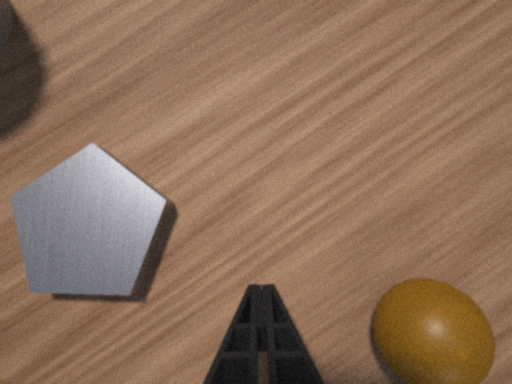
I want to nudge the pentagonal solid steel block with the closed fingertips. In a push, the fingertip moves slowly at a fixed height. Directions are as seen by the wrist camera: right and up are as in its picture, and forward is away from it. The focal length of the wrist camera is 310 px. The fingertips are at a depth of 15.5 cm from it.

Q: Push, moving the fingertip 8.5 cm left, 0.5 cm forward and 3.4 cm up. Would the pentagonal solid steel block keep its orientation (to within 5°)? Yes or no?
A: Yes
